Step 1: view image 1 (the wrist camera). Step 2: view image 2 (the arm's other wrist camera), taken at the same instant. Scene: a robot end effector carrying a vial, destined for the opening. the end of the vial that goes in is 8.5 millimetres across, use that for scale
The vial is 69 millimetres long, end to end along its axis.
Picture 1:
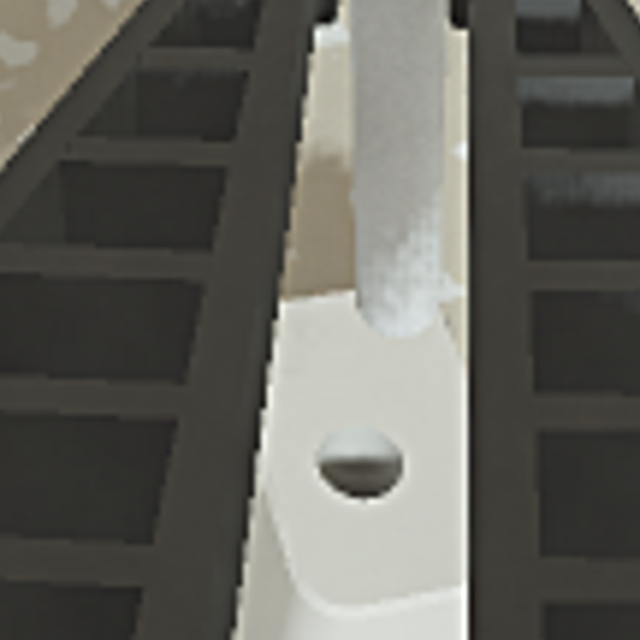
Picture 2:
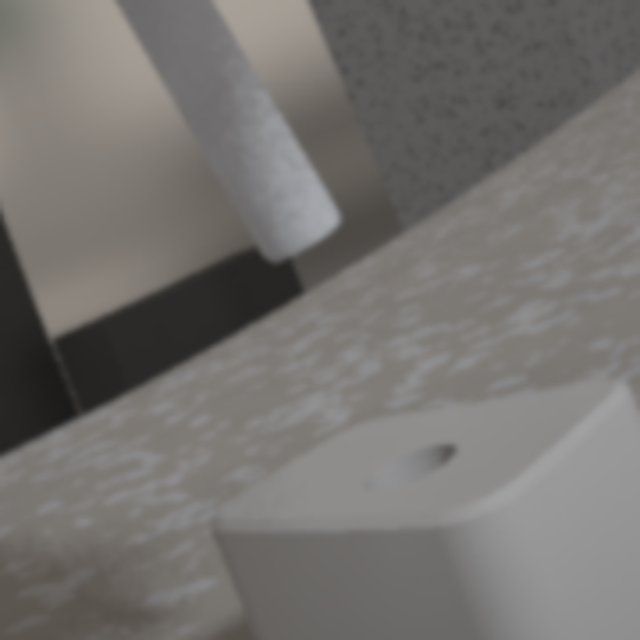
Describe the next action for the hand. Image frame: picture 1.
Tilt the vial's top 9° right, pivoting on its bottom. Shift the vial 3.7 mm to the near side. Then slide it straight in.
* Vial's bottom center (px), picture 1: (397, 307)
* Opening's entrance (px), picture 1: (360, 461)
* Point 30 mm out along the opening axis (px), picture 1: (402, 309)
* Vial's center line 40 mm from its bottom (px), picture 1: (398, 45)
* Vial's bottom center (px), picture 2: (305, 241)
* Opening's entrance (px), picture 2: (410, 467)
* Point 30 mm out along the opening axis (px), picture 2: (300, 194)
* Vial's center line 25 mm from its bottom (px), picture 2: (180, 29)
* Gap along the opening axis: 25.2 mm
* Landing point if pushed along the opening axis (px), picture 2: (394, 462)
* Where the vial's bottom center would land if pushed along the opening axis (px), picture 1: (363, 433)
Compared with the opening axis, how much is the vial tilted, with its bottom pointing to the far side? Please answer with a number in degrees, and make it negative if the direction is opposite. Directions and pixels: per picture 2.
3
